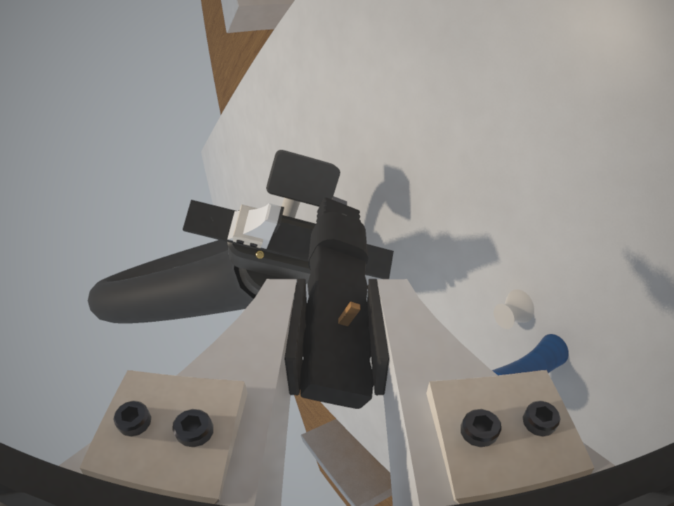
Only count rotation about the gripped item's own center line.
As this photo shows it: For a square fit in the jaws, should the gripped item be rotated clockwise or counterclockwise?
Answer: counterclockwise

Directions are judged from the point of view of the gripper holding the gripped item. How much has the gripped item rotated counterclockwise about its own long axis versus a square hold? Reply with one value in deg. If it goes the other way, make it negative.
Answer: -24

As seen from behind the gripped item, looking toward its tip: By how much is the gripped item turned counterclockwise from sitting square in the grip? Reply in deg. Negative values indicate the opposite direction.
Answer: -24
